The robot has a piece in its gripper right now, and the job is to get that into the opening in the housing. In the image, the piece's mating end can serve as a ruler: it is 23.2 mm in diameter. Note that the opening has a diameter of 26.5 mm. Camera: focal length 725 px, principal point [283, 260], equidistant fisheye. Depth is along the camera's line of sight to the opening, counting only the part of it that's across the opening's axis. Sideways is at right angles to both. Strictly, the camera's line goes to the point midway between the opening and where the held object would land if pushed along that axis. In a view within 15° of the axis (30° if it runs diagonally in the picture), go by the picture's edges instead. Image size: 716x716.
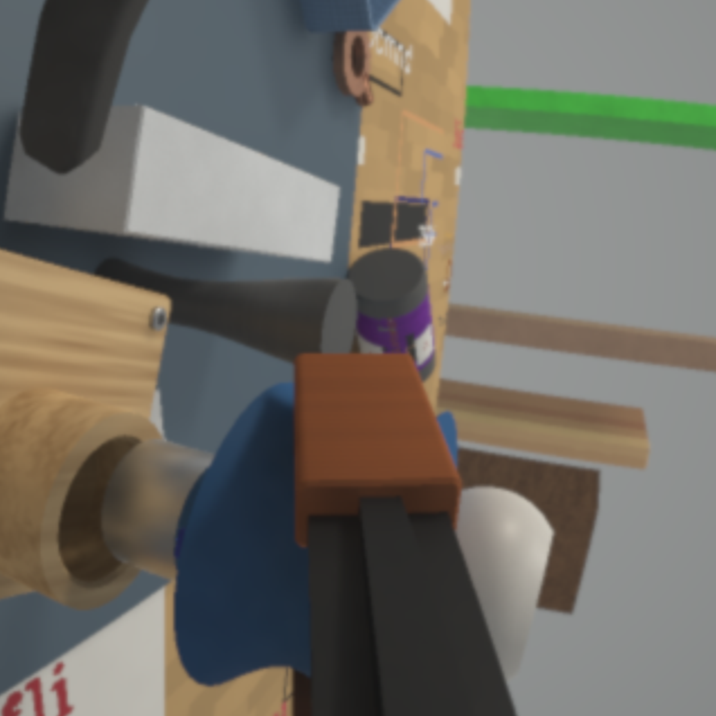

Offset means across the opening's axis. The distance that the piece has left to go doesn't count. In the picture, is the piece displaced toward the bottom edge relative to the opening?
No
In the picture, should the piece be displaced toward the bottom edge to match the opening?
Yes
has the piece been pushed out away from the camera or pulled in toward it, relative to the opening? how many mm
pushed out away from the camera, 4.1 mm
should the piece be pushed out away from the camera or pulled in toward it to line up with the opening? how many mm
pulled in toward the camera, 4.1 mm
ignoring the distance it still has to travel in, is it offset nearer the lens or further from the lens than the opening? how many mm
further from the lens, 4.1 mm
